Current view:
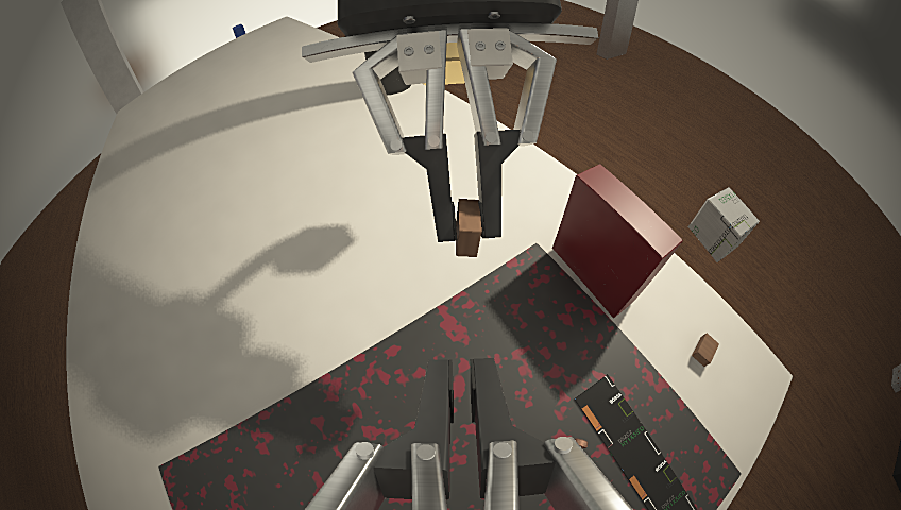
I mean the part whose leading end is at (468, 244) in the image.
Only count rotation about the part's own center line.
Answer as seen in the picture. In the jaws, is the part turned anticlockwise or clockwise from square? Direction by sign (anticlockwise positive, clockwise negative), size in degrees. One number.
-7.5
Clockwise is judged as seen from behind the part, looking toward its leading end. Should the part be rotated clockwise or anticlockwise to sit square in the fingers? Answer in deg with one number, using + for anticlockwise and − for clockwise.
-7.5
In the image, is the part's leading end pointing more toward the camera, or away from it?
toward
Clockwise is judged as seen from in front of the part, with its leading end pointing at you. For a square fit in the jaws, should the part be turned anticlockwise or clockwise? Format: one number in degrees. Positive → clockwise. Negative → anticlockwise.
-7.5
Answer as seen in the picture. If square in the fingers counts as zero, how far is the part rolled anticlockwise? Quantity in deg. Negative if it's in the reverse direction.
-7.5
